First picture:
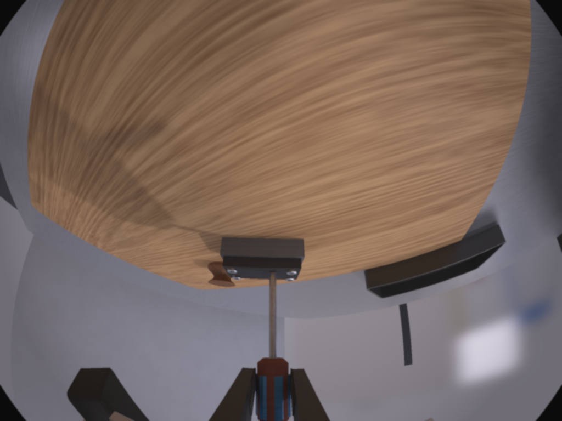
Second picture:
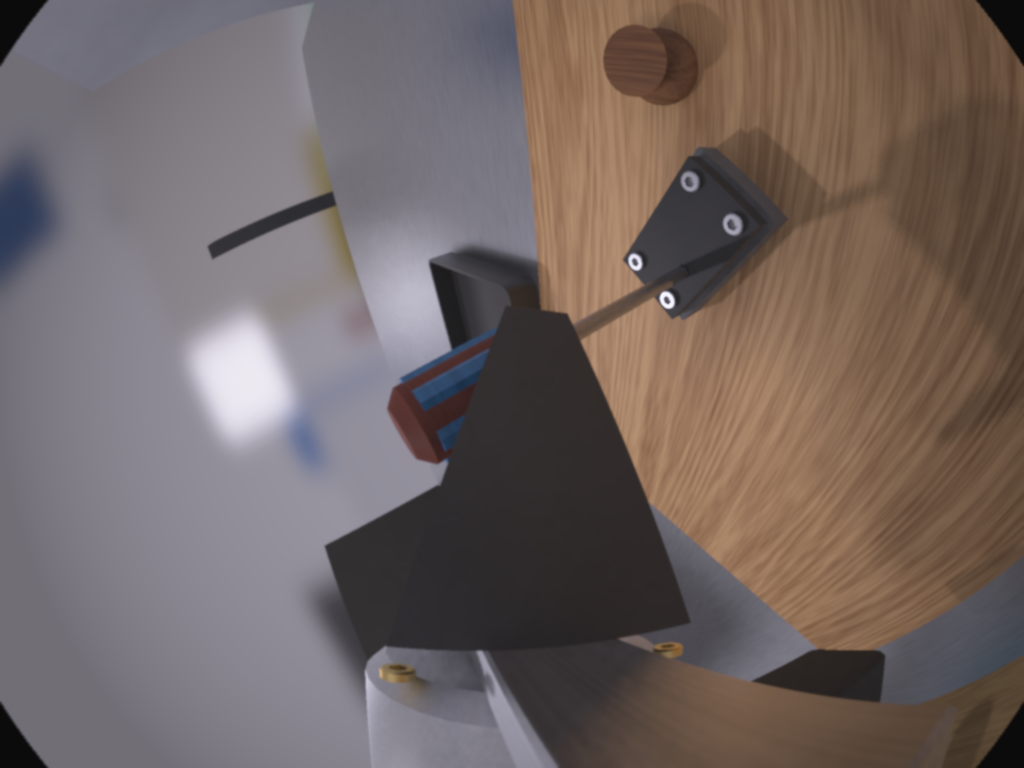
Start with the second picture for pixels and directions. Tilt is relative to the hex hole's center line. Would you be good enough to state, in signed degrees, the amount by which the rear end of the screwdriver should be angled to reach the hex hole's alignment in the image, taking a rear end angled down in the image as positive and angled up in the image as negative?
-3°

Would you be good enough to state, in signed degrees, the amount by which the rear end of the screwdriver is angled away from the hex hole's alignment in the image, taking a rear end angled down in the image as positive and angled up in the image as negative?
+3°

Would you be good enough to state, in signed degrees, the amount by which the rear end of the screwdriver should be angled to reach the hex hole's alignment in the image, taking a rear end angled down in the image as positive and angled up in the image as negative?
-3°
